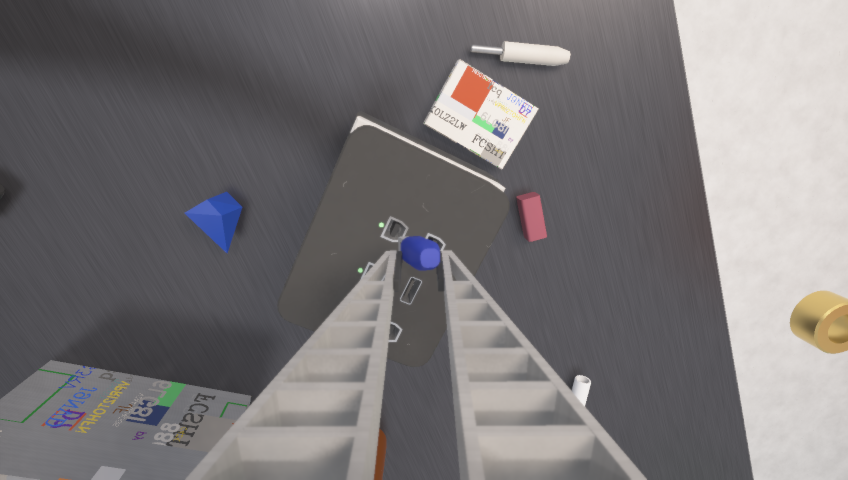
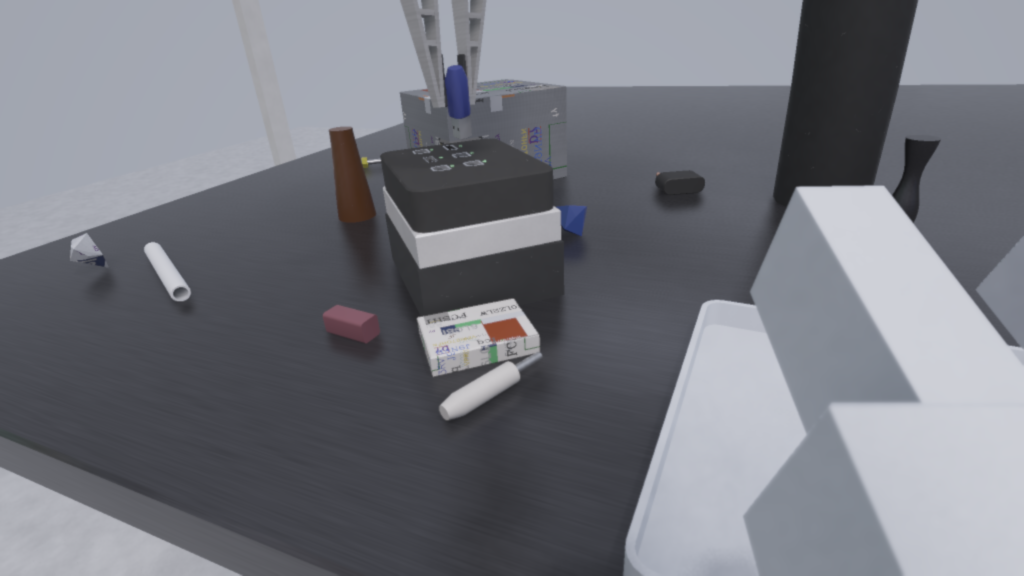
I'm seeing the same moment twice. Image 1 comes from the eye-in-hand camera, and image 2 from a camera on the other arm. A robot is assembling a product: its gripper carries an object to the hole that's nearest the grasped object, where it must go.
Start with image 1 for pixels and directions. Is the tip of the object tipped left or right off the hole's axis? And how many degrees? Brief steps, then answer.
Tip at [406, 245]
30 mm back along its center line: [425, 255]
If it were straight, that would be at [410, 271]
The difference has a component of 16.2 px right
At about 2.82 px/mm, that's 16.2 / 2.82 = 5.7 mm
Its back end leans asin(5.7 / 30) = 11° that way, so its tip points left
Answer: left, 11 deg

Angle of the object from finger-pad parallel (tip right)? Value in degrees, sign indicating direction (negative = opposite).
-15

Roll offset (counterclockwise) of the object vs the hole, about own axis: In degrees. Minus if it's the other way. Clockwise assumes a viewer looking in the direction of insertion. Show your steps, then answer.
Across its tip, its midline runs from [406, 236] to [407, 255]
Matched to the hole, that would run from [410, 236] to [403, 254]
So it's rolled about 26° counterclockwise
Answer: +26

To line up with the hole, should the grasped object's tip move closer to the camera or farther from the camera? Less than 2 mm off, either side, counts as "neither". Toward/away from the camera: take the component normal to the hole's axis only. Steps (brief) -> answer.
Image 1: tip at [406, 245], hole at [395, 230]
Image 2: tip at [461, 136], hole at [473, 163]
Let g be the gap along the axis, d the offset away from image 1's camera, and s the offset to the right in image 1
s ≈ 4.2 mm
In image 1 it looks 6.7 mm out along the axis: 0.27 g + 0.96 d - 0.04 s = 6.7
In image 2 it looks 14.9 mm out along the axis: 0.97 g + 0.16 d - 0.18 s = 14.9
Solving: g = 15.7 mm, d = 2.7 mm
Answer: closer

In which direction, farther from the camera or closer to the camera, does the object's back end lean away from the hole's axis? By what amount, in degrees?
closer, 10 deg

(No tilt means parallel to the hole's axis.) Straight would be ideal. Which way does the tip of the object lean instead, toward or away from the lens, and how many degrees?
Away from the lens, 10°
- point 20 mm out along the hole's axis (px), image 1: [396, 244]
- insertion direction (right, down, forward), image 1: [-0.08, -0.29, 0.95]
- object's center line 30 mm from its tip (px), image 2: [456, 80]
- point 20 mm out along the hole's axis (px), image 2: [469, 126]
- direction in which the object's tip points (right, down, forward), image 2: [0.03, 0.74, 0.67]
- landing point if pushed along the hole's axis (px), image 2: [464, 164]
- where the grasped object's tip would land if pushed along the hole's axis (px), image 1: [405, 235]

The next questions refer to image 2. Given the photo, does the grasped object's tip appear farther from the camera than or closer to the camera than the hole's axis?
closer

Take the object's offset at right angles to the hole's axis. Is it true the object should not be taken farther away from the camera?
No
